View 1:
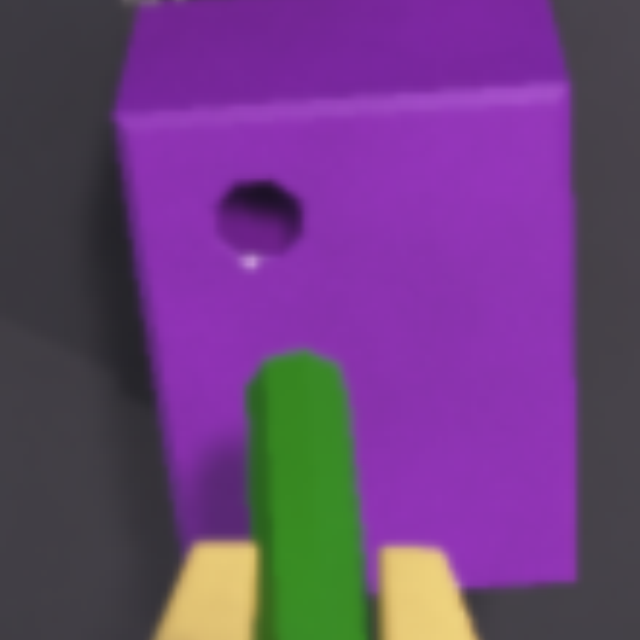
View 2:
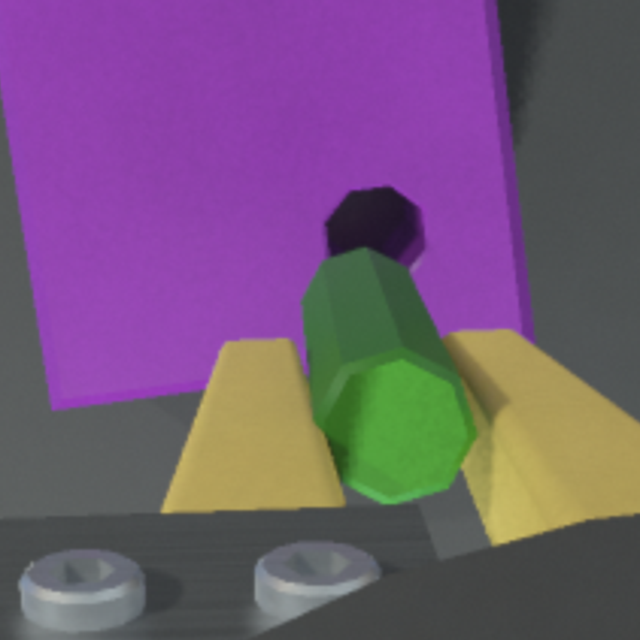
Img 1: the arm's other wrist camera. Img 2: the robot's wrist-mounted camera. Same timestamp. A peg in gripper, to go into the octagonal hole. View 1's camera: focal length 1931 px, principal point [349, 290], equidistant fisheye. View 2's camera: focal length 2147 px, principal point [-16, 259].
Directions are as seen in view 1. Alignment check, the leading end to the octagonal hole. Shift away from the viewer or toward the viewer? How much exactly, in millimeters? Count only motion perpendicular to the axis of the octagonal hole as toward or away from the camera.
0.1 mm toward

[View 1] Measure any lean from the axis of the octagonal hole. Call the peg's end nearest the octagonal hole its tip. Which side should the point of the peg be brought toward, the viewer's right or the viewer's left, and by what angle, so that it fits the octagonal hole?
The viewer's right, 3°

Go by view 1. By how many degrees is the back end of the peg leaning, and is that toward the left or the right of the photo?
3°, toward the right.

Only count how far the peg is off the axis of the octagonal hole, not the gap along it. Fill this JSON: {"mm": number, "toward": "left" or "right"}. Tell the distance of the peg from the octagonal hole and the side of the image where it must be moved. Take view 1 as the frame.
{"mm": 4.5, "toward": "left"}

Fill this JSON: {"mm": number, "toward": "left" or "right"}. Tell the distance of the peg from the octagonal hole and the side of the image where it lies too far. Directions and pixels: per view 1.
{"mm": 4.5, "toward": "right"}

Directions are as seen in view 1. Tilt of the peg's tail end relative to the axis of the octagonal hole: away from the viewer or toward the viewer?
Away
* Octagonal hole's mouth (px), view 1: [258, 221]
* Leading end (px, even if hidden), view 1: [296, 386]
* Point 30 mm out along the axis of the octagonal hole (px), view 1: [247, 383]
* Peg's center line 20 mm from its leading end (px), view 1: [306, 535]
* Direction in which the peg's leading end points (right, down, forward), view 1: [-0.06, -0.58, 0.81]
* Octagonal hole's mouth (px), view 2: [376, 235]
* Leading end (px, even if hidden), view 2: [360, 304]
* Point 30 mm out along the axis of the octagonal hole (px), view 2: [417, 304]
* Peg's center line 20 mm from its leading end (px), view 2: [372, 346]
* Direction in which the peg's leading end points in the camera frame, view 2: [0.13, -0.13, 0.98]
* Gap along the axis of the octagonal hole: 30.0 mm
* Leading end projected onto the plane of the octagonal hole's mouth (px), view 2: [327, 235]
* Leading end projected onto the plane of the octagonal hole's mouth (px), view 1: [301, 224]
